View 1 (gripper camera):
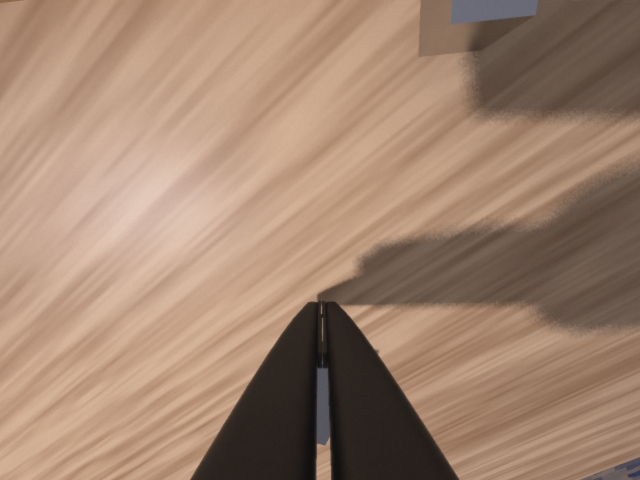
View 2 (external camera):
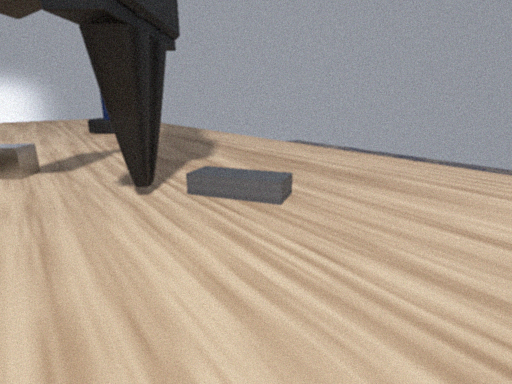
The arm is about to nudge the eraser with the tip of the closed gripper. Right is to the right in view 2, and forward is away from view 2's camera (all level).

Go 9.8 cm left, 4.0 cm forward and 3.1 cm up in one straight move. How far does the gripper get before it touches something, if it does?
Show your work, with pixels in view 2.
Path of the gripper's tip: (145, 185) to (8, 123)
Height above the table: 0.5 cm to 3.5 cm
Nothing is in the way.
Answer: All the way
